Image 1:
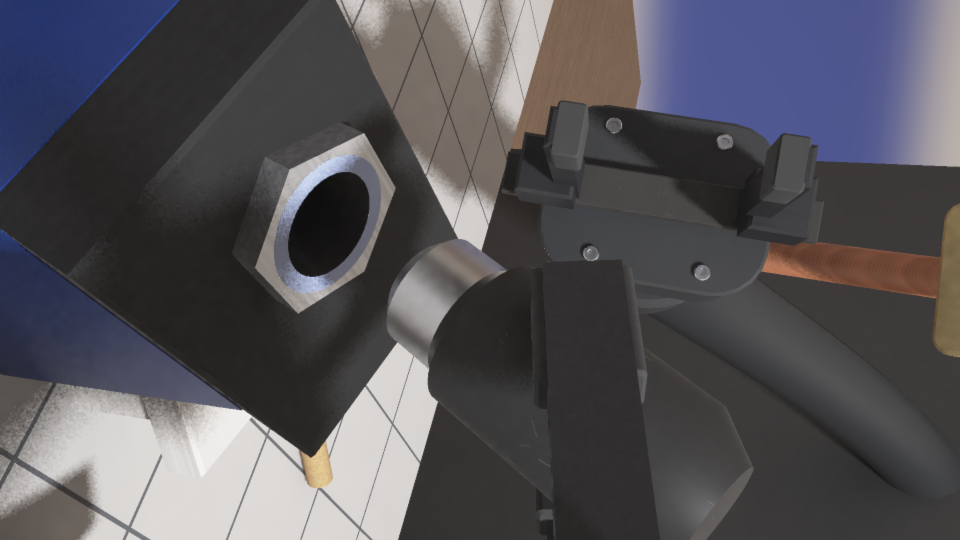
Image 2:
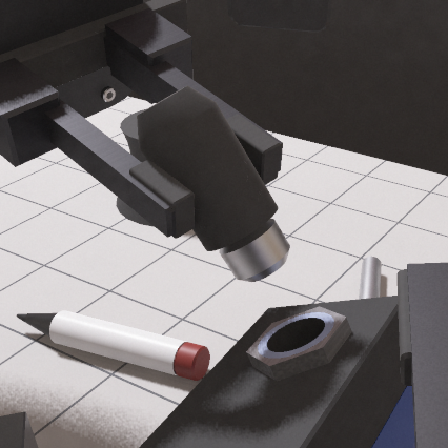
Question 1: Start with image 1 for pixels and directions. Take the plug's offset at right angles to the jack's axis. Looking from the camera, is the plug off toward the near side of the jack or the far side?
Near side
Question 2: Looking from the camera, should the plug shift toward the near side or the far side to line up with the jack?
Far side
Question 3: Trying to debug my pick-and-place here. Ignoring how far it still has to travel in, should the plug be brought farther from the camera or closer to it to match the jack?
Farther
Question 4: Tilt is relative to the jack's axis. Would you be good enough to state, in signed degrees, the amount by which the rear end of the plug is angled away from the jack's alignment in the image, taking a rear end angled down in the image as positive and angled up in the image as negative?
+9°
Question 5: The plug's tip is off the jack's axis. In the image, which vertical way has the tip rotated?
Up
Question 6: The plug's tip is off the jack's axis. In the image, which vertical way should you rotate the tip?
Down
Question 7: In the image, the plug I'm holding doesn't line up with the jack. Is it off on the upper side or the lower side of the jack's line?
lower
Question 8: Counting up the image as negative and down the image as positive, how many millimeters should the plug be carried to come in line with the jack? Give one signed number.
-1.0 mm
